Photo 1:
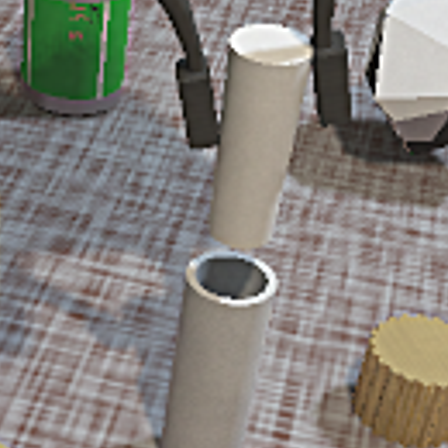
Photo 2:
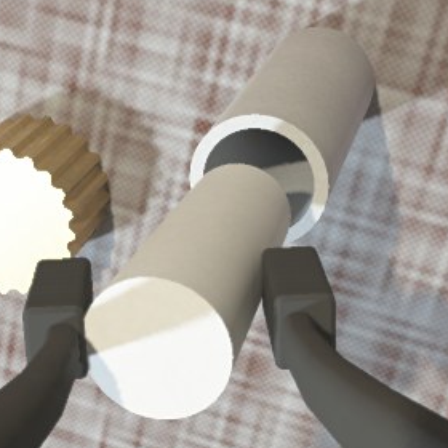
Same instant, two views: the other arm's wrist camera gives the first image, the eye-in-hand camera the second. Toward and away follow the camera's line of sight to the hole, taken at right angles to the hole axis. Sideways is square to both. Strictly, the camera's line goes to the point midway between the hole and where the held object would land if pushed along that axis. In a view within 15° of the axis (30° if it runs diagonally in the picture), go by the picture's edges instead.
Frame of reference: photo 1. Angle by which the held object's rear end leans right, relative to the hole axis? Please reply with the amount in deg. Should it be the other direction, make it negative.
-1
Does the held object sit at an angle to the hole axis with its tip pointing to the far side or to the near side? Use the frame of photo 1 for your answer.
far side
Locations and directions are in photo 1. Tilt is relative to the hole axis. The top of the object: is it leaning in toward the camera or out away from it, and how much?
In toward the camera, 2 degrees
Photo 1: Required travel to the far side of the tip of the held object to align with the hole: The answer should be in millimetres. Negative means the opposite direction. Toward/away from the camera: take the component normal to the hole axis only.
+0.1
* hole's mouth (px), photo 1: [231, 277]
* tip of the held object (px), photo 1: [240, 229]
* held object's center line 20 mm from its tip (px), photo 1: [255, 138]
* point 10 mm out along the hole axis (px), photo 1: [239, 234]
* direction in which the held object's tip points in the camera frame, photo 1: [-0.06, 0.71, 0.71]
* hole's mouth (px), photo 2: [258, 182]
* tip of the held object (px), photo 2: [239, 213]
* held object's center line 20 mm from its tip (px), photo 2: [201, 275]
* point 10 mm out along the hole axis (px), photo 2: [241, 210]
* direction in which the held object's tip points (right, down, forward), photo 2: [0.27, -0.35, 0.90]
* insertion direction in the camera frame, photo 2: [0.28, -0.38, 0.88]
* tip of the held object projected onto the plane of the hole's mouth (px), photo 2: [258, 182]
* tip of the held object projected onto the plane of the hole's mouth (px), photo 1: [231, 277]
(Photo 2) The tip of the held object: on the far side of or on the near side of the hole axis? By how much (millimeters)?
0.0 mm
